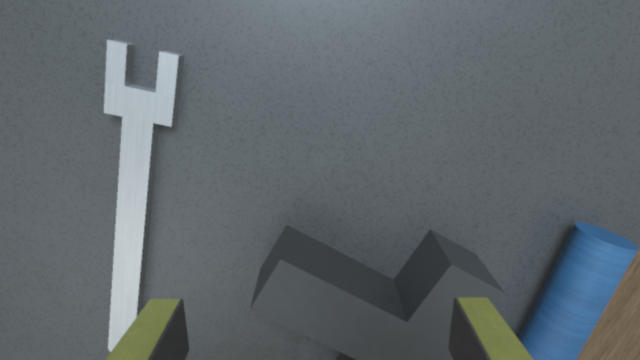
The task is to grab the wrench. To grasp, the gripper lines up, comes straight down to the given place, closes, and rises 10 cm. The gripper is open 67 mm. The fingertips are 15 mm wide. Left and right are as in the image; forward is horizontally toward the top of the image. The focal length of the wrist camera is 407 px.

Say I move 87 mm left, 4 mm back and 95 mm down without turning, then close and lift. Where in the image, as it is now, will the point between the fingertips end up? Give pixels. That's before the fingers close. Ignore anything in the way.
(137, 200)

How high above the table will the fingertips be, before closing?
4 mm

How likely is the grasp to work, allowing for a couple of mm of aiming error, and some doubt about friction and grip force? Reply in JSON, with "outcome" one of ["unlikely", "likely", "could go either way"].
{"outcome": "likely"}

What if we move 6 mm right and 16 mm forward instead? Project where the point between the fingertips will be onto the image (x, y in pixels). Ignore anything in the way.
(342, 269)

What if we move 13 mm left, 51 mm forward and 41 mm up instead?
(210, 195)

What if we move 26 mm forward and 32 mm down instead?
(318, 184)

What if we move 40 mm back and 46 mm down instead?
(318, 332)
